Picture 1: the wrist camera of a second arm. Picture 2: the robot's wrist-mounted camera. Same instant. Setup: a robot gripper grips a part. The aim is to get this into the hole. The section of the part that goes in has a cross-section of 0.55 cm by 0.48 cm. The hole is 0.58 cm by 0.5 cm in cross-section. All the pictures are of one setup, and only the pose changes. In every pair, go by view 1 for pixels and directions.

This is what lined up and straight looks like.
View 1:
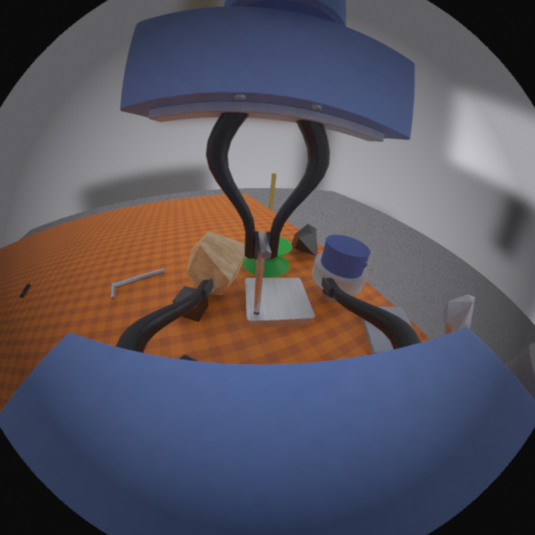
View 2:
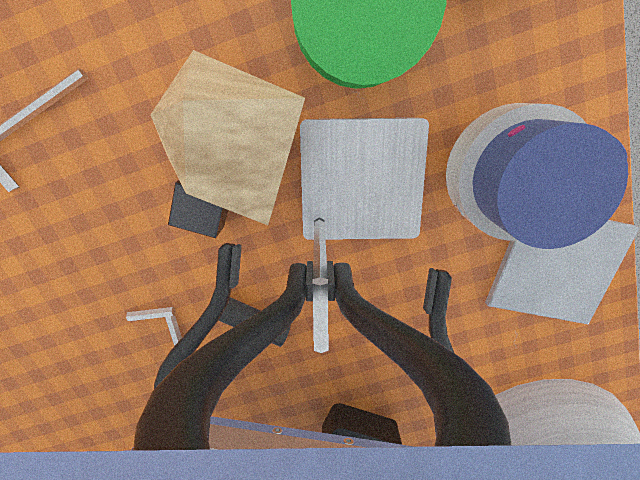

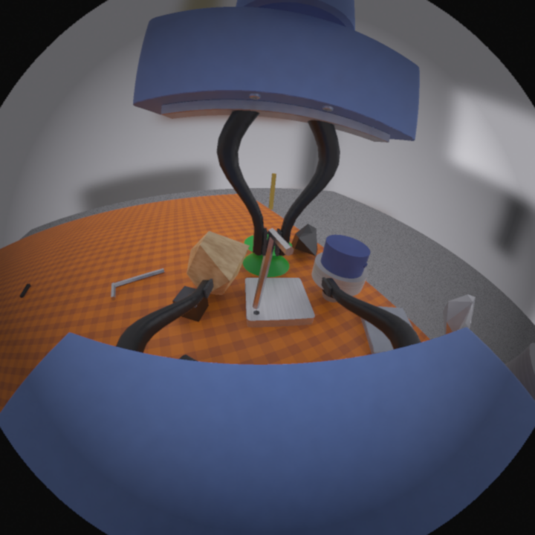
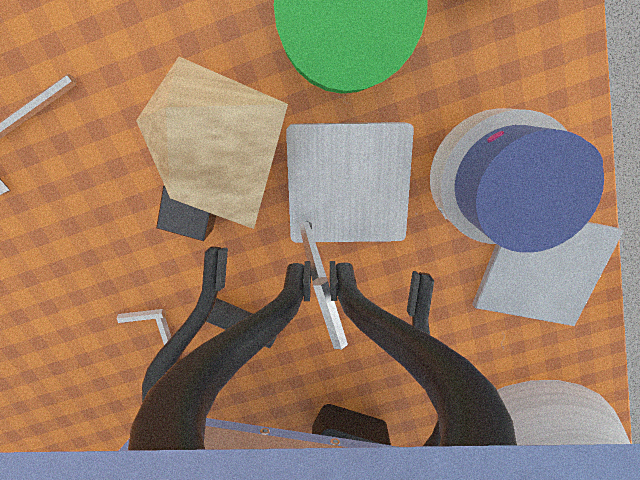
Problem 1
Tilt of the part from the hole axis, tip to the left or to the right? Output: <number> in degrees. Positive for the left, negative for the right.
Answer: 7
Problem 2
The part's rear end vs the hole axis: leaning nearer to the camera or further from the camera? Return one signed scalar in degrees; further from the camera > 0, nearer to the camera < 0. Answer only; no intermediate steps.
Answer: 1
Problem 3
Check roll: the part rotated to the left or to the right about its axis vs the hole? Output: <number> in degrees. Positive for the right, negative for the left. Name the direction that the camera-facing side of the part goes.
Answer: 15
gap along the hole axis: 4.6 mm

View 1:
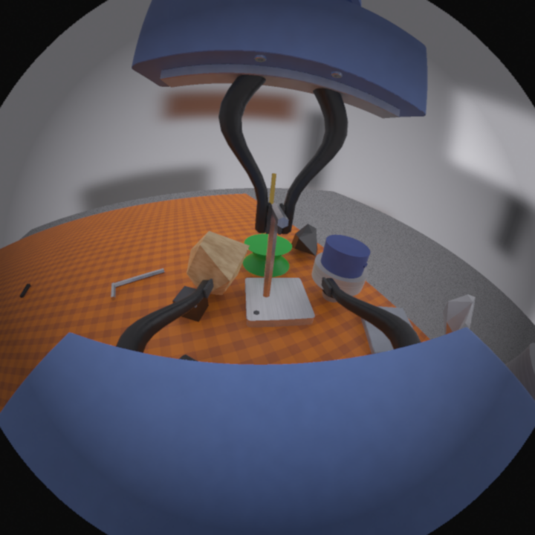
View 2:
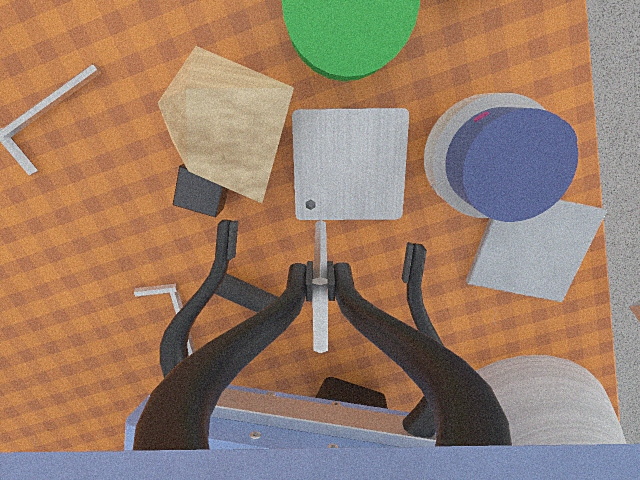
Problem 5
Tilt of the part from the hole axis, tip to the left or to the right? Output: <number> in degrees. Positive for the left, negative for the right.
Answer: 0
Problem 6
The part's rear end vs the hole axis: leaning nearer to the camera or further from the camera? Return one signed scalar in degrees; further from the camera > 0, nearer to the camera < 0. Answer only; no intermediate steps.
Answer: 0
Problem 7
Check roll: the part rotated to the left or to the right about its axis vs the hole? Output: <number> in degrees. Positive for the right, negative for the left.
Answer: 0
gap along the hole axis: 22.1 mm

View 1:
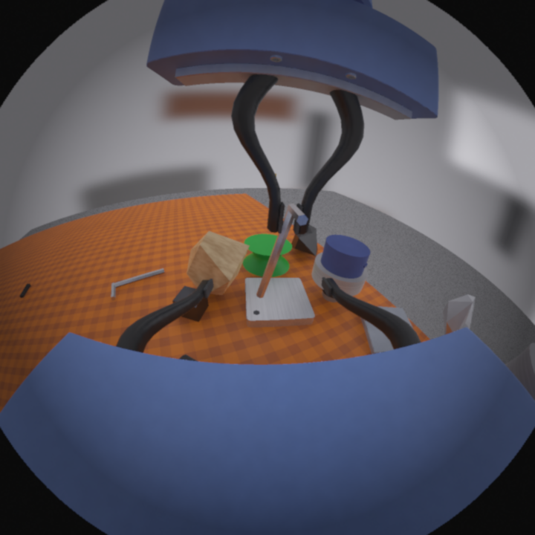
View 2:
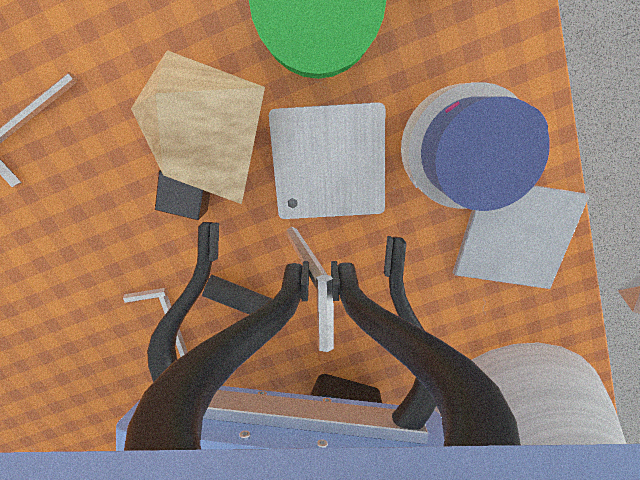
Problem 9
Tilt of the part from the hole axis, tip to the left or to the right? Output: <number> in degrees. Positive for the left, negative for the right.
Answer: 13
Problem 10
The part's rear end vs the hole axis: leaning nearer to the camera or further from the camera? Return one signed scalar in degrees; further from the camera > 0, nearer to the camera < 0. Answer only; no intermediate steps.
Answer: 5
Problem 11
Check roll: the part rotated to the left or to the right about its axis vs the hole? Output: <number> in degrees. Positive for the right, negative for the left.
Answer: -3
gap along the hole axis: 24.6 mm

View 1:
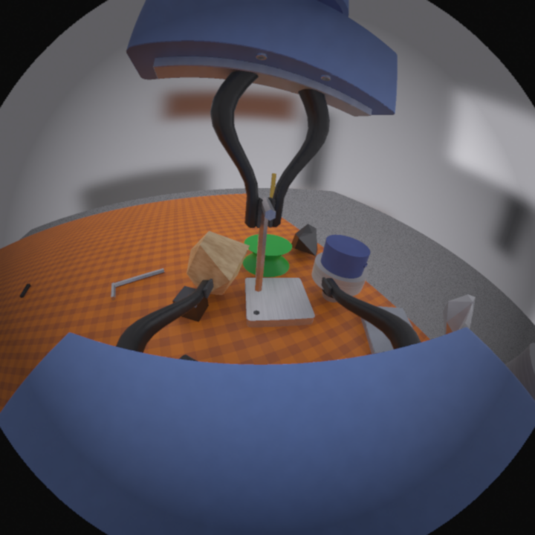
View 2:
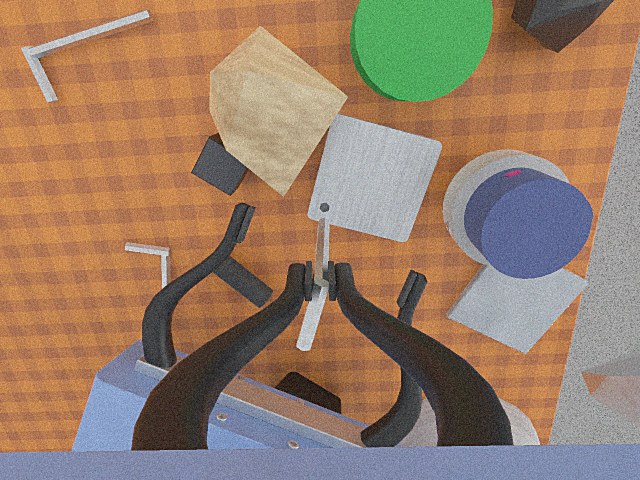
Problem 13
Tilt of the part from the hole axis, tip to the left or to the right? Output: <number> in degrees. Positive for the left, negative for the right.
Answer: 0
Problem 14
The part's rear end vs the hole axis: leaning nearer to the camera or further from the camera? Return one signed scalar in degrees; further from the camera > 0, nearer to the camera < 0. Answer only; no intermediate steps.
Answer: 0
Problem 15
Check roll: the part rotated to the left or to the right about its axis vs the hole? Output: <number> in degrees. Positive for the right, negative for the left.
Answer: 0
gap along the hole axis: 24.2 mm

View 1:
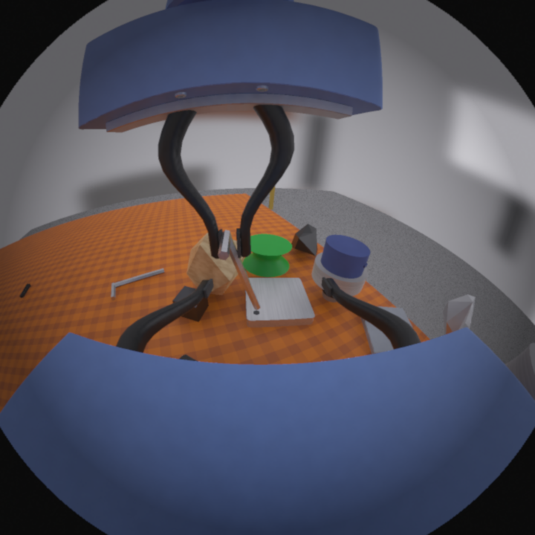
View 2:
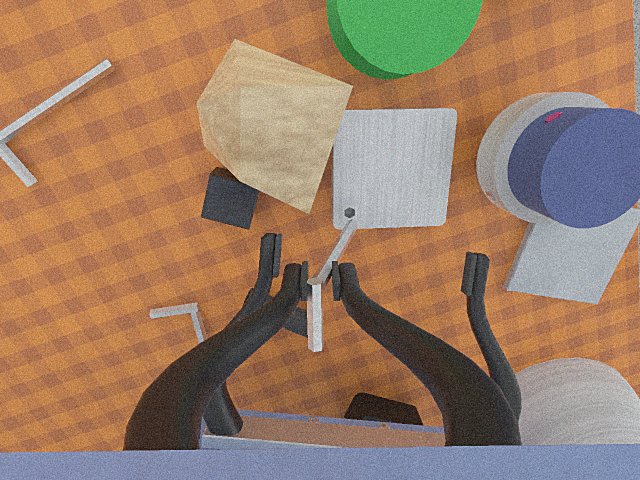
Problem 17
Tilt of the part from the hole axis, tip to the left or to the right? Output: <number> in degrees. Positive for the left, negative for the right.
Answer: -20
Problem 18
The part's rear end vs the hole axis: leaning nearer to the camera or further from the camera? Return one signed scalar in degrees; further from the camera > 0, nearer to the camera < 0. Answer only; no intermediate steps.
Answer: -4
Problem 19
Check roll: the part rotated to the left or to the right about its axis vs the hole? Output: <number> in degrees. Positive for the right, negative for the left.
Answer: 0
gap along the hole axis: 8.6 mm
